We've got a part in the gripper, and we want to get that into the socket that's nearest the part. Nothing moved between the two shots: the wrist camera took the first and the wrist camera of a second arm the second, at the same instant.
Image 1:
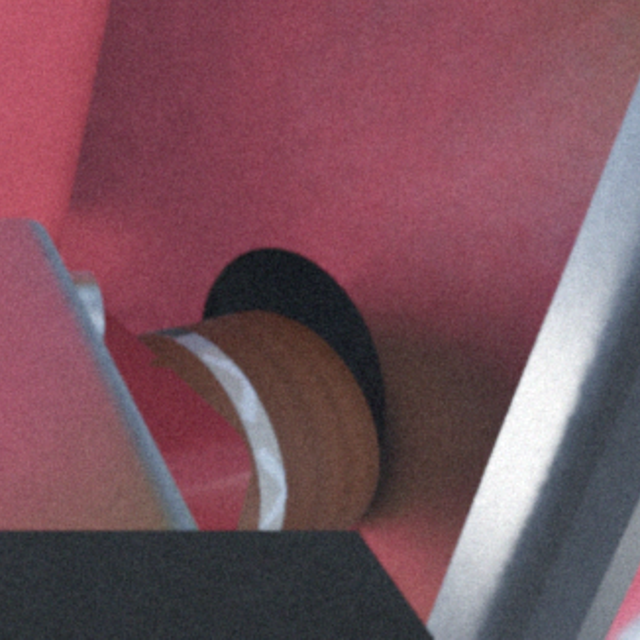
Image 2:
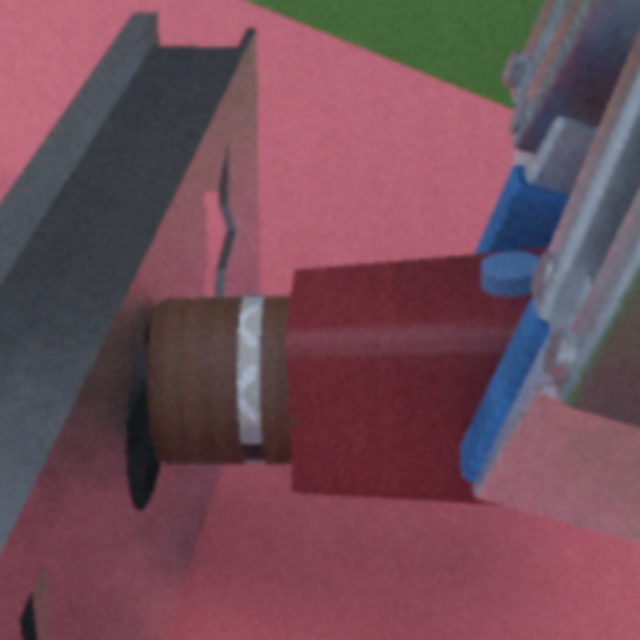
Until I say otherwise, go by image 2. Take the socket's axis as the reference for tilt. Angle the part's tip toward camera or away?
away

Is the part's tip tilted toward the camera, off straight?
Yes.

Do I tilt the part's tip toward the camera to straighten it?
No.

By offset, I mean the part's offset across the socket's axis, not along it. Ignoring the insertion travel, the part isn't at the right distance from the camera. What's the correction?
Bring it closer to the camera.

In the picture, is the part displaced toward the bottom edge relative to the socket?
No

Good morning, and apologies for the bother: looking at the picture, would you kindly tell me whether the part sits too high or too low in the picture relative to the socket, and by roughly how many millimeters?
Too high, by 5 mm

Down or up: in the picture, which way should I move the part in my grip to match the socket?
down

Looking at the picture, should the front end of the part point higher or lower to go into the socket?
higher

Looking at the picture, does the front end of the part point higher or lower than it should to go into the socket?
lower

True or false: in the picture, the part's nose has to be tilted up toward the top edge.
True
